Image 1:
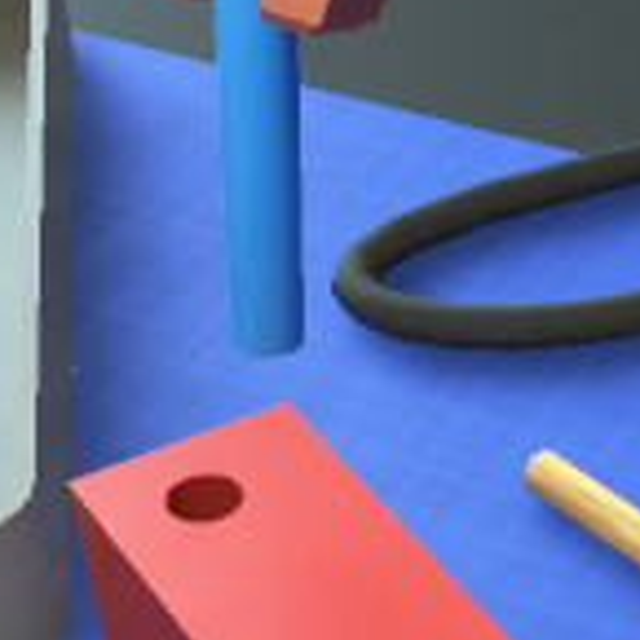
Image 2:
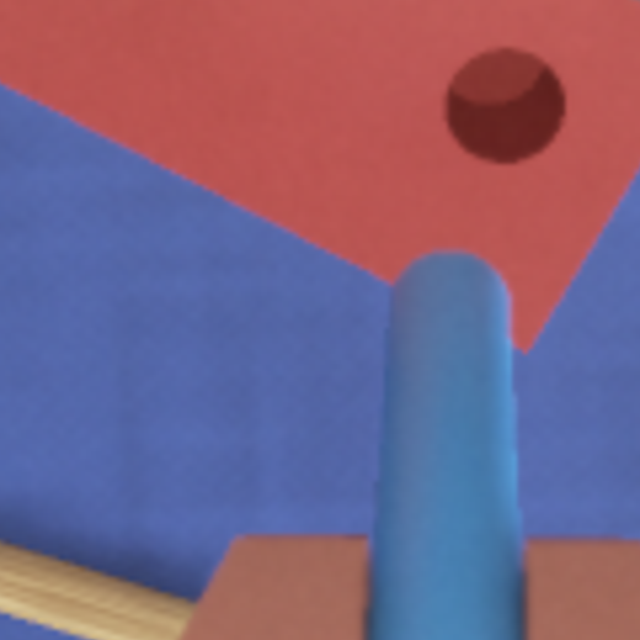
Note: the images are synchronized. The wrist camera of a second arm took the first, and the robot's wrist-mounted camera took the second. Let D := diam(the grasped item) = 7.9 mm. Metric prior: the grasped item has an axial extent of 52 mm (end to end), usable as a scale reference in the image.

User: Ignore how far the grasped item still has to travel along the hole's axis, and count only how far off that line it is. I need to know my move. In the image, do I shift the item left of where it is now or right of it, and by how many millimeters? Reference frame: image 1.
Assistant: Left of it, 9 mm
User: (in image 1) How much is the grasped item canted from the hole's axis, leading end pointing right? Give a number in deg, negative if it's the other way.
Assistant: -5.1
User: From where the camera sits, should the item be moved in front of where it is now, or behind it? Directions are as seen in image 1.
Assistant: in front
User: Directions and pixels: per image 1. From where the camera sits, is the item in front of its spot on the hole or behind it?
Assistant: behind
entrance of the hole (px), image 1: (204,498)
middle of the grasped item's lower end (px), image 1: (267,337)
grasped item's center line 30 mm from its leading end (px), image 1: (257,57)
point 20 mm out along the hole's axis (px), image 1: (177,339)
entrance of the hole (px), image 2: (505,106)
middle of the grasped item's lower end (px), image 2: (449,304)
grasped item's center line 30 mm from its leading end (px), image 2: (446,547)
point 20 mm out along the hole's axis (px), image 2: (528,193)
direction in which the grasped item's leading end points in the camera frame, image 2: [0.02, -0.29, 0.96]
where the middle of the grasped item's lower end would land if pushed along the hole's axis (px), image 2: (438,222)
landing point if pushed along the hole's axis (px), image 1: (285,467)
